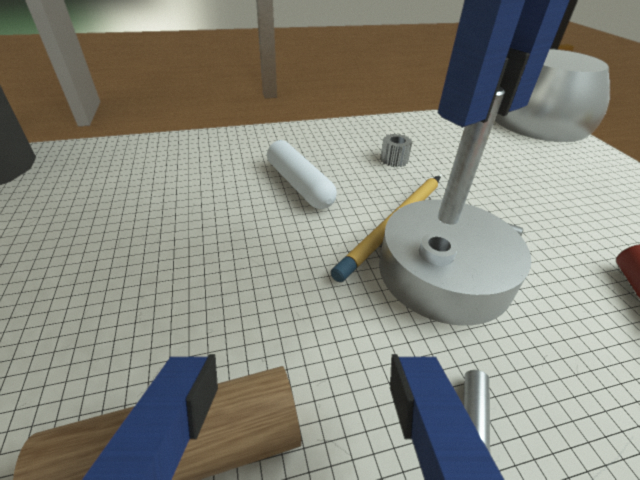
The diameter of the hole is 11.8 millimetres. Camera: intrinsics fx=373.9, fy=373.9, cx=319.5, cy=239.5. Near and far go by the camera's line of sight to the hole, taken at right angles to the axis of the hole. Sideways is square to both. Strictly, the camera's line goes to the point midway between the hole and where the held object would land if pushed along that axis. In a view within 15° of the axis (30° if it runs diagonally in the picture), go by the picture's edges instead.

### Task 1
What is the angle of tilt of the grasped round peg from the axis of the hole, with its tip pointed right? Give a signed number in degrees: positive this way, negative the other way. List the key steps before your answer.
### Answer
Tip at (447, 218)
30 mm back along its center line: (465, 166)
If it were straight, that would be at (464, 166)
The difference has a component of 0.3 px right
At about 2.35 px/mm, that's 0.3 / 2.35 = 0.1 mm
Its upper end leans asin(0.1 / 30) = 0° that way
So: 0

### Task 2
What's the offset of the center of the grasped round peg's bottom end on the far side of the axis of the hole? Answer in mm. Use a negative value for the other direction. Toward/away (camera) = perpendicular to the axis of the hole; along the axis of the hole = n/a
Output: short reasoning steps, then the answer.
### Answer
Tip at (447, 218), hole at (439, 244)
Gap along the axis ≈ 15.9 mm
Pushed straight in, it lands at (440, 242)
Its miss has a component of 1.4 px farther from the camera
Scale that way ≈ 1.19 px/mm
Offset = 1.4 / 1.19 = 1.2 mm
So: 1.2

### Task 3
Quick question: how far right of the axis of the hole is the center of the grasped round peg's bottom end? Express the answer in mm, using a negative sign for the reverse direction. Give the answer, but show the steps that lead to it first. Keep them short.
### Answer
Tip at (447, 218), hole at (439, 244)
Gap along the axis ≈ 15.9 mm
Pushed straight in, it lands at (440, 242)
Its miss has a component of 0.0 px right
Scale that way ≈ 1.99 px/mm
Offset = 0.0 / 1.99 = 0.0 mm
So: 0.0

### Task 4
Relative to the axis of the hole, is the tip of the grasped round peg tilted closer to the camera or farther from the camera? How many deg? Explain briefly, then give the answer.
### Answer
Tip at (447, 218)
30 mm back along its center line: (465, 166)
If it were straight, that would be at (464, 166)
The difference has a component of 0.0 px closer to the camera
At about 1.07 px/mm, that's 0.0 / 1.07 = 0.0 mm
Its upper end leans asin(0.0 / 30) = 0° that way
So: 0 degrees

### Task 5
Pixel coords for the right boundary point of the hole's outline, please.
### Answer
(450, 247)

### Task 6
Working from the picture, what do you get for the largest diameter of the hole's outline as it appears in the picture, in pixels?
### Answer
24

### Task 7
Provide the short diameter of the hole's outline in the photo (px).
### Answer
14

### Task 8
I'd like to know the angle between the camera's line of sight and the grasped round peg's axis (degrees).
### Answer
55

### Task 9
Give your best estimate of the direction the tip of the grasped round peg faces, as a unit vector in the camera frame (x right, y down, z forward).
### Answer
[-0.03, 0.75, 0.66]
